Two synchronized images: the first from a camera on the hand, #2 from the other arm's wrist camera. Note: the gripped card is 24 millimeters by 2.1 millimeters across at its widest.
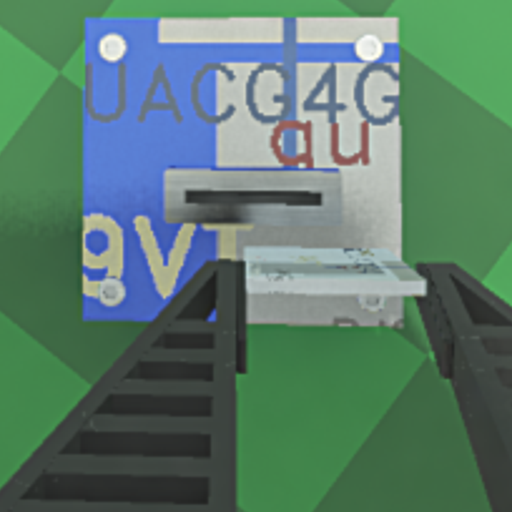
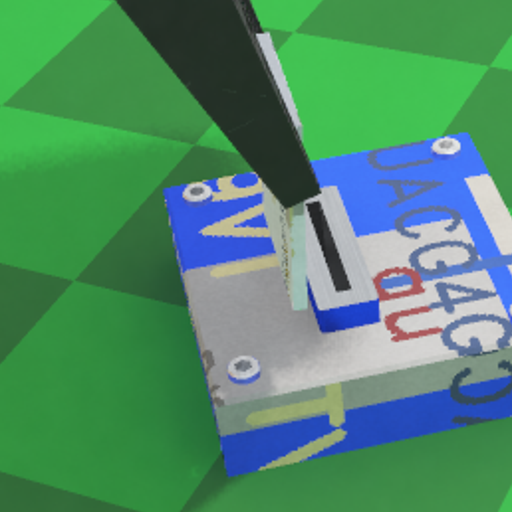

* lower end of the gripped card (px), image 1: (315, 254)
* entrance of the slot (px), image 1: (252, 197)
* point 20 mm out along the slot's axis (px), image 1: (251, 216)
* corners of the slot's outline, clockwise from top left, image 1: (184, 189), (322, 191), (322, 205), (184, 203)
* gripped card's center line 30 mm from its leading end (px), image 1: (334, 284)
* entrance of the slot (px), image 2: (327, 244)
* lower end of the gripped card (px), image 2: (285, 260)
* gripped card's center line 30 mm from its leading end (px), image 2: (278, 90)
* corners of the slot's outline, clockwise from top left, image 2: (305, 203), (319, 200), (351, 289), (336, 292)
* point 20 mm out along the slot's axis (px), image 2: (316, 139)
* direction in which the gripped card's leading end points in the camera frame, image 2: [-0.03, 0.72, 0.70]
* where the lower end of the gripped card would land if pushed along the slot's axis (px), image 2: (289, 295)
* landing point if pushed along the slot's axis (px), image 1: (313, 246)
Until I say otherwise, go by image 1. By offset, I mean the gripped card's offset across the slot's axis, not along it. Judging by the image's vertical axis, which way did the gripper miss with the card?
Down
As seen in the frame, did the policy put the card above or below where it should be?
Below
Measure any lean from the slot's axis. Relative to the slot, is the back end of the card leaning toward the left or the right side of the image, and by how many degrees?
Toward the right side, 2 degrees
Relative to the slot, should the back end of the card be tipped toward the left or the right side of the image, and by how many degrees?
Toward the left side, 2 degrees
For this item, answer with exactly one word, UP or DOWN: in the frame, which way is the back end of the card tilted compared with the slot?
UP
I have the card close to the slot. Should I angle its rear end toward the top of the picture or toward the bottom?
Bottom
